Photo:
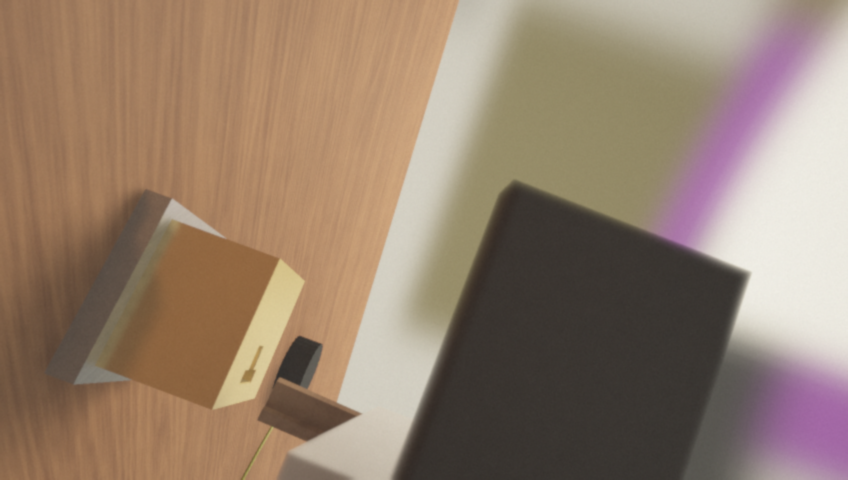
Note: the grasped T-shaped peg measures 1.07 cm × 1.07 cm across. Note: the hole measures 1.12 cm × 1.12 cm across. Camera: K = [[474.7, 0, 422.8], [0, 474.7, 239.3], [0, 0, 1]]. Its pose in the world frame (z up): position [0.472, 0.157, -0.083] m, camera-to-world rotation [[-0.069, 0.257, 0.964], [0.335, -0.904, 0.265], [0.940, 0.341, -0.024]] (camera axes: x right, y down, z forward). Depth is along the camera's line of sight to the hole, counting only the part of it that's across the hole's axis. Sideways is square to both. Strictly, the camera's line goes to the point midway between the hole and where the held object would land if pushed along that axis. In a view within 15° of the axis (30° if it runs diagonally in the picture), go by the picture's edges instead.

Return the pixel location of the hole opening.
(253, 364)
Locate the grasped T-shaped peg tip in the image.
(270, 396)
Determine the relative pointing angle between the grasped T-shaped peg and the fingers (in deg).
93
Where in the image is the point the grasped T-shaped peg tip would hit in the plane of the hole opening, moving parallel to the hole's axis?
(238, 384)
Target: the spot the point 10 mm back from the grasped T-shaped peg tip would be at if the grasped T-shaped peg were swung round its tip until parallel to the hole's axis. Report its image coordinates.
(302, 408)
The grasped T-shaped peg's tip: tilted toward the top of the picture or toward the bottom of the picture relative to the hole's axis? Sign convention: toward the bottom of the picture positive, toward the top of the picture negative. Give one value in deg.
-3
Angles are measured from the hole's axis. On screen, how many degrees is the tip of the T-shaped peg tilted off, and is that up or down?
3°, up
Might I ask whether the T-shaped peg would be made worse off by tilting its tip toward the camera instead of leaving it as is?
Yes
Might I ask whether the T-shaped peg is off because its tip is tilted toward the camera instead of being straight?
Yes
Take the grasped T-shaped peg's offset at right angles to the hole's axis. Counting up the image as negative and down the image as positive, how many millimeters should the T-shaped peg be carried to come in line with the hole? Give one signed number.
-6.6 mm
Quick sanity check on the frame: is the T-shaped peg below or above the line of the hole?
Below
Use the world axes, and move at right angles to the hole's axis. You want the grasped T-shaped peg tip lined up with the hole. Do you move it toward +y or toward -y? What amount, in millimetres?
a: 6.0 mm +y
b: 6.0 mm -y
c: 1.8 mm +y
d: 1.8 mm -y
a
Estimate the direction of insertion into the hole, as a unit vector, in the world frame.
[0.00, 0.00, -1.00]
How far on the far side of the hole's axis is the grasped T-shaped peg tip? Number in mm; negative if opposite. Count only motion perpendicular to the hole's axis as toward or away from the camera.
-5.3
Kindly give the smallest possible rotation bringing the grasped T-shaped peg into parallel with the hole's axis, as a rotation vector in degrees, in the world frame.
[-3, -5, 0]
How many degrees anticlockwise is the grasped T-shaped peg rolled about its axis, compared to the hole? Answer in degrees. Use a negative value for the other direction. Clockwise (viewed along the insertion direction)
10
